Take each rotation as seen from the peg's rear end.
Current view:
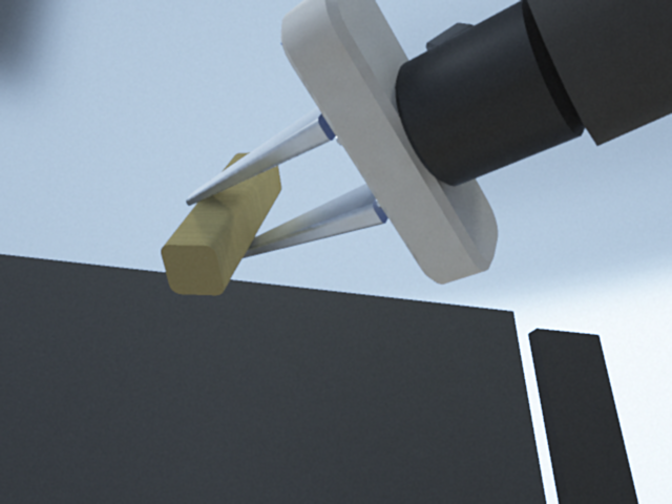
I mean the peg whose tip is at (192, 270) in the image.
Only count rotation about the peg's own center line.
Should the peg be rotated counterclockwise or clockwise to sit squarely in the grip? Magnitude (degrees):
clockwise, 27°
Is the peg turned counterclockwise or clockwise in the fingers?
counterclockwise
